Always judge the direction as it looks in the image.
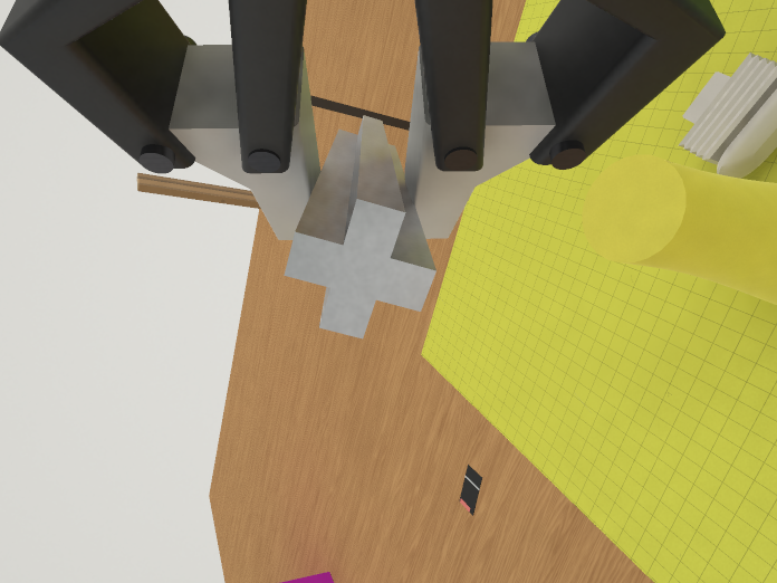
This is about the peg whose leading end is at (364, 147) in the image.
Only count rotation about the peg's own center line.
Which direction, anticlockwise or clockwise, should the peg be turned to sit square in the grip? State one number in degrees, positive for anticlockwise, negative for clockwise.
+17

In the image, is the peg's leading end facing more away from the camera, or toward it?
away
